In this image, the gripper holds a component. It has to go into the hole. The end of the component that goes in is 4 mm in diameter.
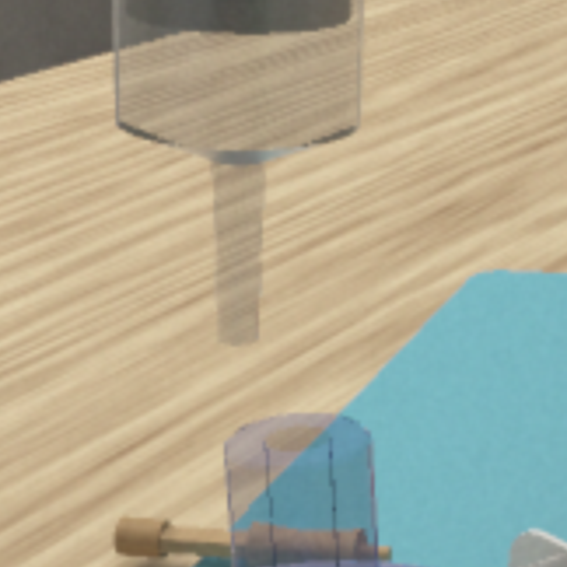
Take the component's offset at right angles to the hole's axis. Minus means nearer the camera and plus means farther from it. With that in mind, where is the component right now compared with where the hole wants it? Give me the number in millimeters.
-5.9 mm
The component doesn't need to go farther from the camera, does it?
Yes, it does.
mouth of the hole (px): [297, 438]
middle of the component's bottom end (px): [237, 338]
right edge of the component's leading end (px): [258, 338]
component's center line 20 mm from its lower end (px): [239, 89]
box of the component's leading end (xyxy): [216, 331, 258, 345]
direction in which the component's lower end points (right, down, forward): [-0.04, 0.96, 0.28]
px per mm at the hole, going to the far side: 4.5
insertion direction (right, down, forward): [0.04, 0.96, 0.28]
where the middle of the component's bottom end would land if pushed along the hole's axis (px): [247, 470]
